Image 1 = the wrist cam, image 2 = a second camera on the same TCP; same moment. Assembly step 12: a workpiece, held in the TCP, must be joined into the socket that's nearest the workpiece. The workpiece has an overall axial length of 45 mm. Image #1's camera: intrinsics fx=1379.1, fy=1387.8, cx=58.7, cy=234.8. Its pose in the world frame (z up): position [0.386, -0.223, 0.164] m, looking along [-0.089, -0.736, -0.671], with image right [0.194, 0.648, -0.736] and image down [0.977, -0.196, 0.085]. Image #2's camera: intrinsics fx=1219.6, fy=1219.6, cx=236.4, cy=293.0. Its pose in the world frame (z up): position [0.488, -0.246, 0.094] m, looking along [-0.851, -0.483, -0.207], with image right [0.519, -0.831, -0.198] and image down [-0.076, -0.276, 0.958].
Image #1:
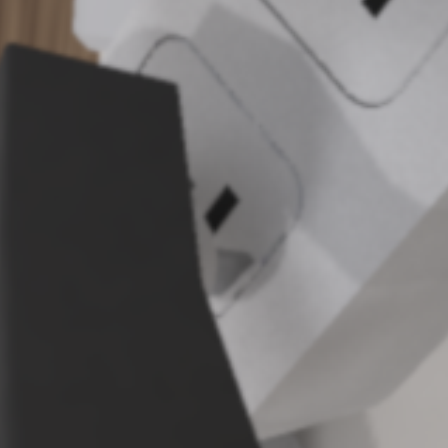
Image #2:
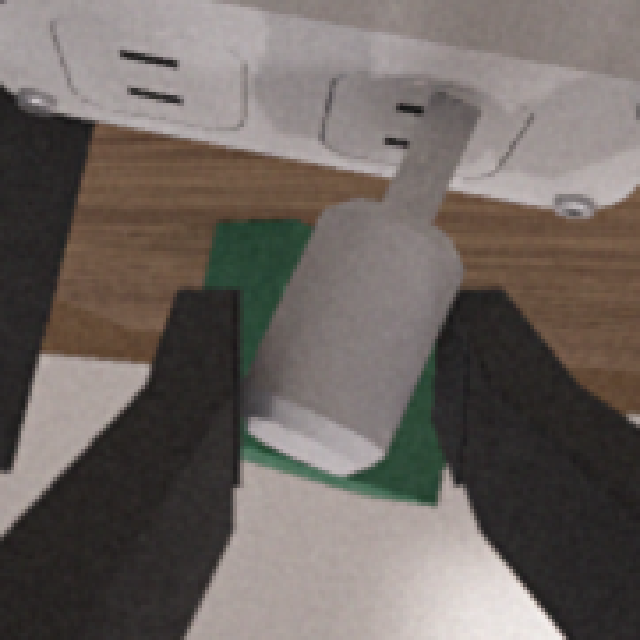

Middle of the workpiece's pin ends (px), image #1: (206, 236)
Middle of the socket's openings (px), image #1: (188, 177)
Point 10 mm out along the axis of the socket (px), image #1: (132, 181)
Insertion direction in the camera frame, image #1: [0.74, -0.09, 0.67]
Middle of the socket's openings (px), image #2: (419, 129)
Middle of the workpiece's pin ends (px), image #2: (448, 119)
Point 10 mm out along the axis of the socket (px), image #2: (406, 201)
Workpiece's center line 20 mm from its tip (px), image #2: (384, 260)
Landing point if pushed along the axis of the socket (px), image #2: (449, 113)
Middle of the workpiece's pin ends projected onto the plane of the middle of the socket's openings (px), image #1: (211, 235)

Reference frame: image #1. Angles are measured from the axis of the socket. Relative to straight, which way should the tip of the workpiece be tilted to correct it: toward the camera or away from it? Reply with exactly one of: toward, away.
toward

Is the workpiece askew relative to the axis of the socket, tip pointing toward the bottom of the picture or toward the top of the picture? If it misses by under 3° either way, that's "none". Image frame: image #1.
Down

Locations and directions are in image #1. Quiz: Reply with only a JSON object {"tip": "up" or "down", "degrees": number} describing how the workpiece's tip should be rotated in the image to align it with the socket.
{"tip": "up", "degrees": 8}

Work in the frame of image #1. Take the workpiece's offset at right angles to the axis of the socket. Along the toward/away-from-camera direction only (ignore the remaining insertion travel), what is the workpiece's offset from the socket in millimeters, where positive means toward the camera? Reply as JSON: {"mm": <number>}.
{"mm": 2.6}

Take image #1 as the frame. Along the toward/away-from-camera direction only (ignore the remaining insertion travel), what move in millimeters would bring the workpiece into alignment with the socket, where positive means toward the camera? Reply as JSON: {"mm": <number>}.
{"mm": -2.6}

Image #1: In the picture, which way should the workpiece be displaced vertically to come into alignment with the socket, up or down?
Up

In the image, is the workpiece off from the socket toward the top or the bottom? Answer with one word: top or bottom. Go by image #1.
bottom
